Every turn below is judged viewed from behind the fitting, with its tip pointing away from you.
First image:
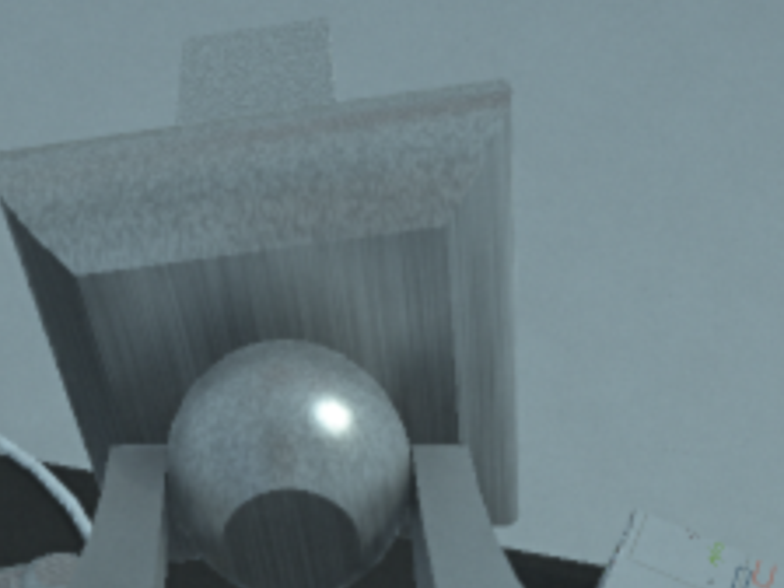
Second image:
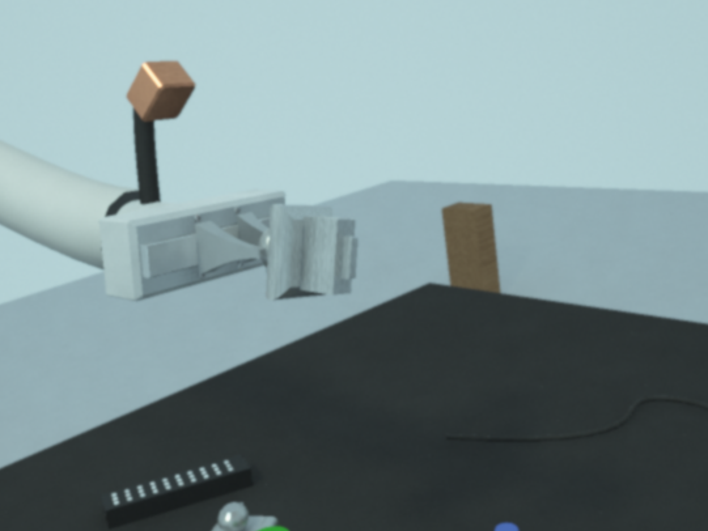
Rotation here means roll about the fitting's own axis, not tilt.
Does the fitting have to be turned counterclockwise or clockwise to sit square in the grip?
clockwise
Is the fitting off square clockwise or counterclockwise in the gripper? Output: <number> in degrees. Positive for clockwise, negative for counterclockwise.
-9
